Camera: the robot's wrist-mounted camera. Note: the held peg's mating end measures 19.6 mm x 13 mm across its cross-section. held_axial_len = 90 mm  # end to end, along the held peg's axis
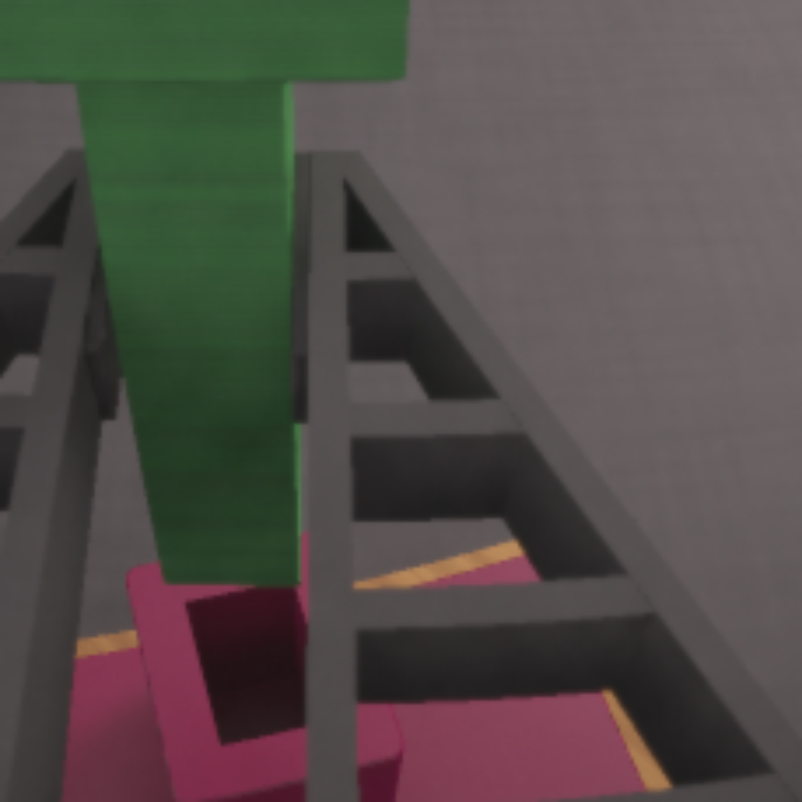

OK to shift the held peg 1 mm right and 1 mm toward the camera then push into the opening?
No. Tilt the held peg's top 3 deg toward the camera, pivoting on its bottom. Twist it 15 deg counterclockwise, as seen from its top. Then make that move, and slide it straight in.

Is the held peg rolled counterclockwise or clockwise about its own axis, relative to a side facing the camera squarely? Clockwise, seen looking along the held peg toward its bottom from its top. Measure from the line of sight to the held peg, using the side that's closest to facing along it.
Clockwise
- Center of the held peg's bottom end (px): (236, 503)
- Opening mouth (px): (258, 660)
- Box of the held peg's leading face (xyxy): [163, 426, 302, 586]
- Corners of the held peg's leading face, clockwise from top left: (178, 426), (302, 428), (300, 586), (163, 583)
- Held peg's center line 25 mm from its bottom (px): (220, 341)
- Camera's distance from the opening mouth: 15.8 cm
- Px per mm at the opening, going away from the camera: 7.1
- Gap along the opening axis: 37 mm
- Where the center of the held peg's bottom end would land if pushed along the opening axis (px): (252, 652)
